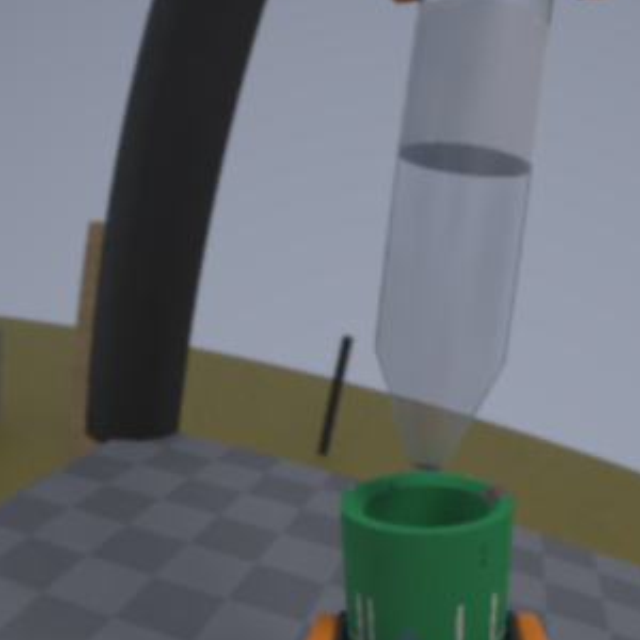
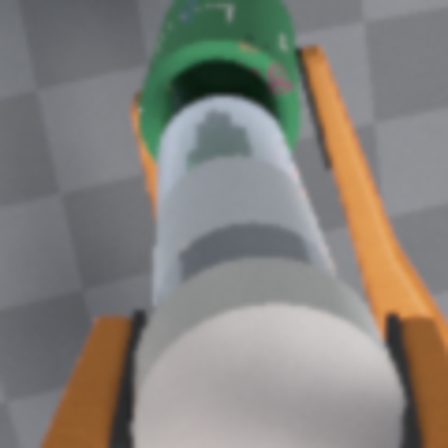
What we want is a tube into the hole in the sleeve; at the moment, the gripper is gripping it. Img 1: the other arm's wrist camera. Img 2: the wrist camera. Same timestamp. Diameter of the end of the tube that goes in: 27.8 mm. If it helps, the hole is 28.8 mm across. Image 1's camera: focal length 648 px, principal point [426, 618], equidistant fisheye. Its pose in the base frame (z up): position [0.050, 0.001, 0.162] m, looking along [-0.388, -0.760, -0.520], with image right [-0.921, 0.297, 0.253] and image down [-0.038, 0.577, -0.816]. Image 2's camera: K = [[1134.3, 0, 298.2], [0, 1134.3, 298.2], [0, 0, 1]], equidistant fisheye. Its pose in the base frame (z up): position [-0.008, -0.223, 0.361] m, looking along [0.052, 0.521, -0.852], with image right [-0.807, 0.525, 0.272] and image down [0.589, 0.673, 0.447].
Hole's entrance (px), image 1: [426, 498]
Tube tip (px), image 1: [426, 467]
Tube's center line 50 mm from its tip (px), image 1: [454, 239]
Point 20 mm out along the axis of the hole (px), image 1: [426, 411]
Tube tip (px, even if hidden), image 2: [217, 129]
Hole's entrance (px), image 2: [218, 118]
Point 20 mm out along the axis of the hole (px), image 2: [215, 151]
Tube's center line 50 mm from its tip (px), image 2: [229, 199]
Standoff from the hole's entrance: 7 mm
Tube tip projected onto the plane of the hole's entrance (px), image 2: [218, 118]
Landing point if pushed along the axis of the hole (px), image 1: [426, 498]
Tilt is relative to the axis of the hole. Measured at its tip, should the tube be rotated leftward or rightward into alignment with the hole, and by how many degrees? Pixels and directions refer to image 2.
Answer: Rightward, 4°
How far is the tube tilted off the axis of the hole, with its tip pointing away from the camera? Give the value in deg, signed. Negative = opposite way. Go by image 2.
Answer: 7
